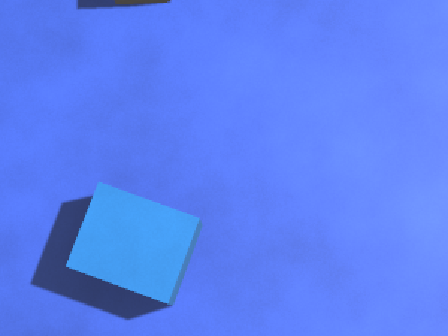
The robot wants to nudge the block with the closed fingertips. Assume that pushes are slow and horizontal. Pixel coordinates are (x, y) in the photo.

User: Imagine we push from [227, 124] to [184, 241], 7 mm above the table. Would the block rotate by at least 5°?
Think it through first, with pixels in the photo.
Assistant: In the photo, it goes mostly down.
The center of mass is at [136, 245].
The push's line passes right of the center of mass.
Pushing down, right of the center of mass, turns it clockwise.
Answer: Yes.
